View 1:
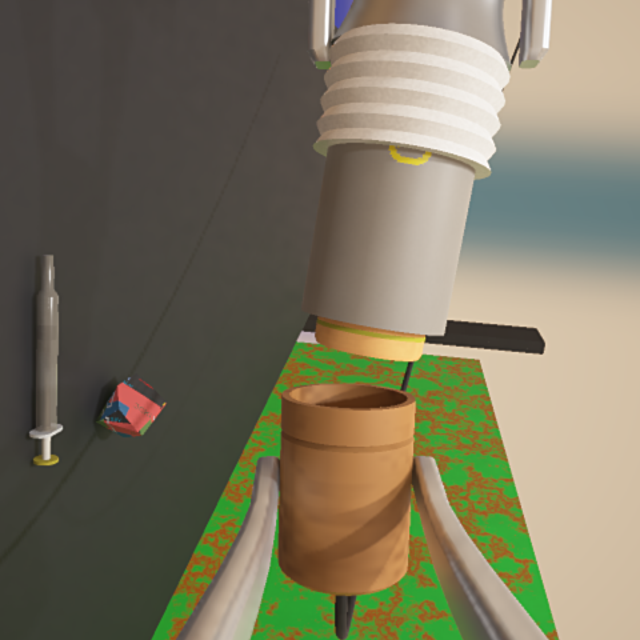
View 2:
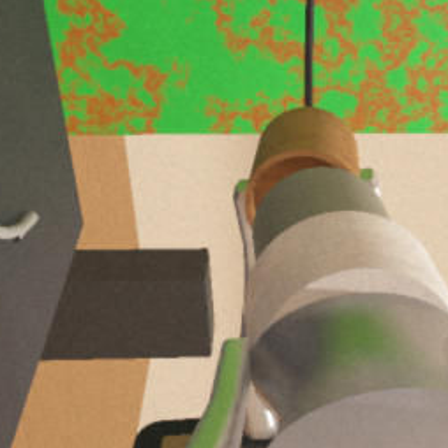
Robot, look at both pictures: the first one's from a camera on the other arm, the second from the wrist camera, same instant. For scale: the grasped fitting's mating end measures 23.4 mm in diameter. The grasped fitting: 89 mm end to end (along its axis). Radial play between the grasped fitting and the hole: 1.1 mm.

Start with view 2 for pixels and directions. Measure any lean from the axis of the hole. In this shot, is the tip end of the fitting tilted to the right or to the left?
It's tilted to the left.

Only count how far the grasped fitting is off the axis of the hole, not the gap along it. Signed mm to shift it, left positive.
4 mm

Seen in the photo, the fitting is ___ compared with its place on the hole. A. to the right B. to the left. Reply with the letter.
A

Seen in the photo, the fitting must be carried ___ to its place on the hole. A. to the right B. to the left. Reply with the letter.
B
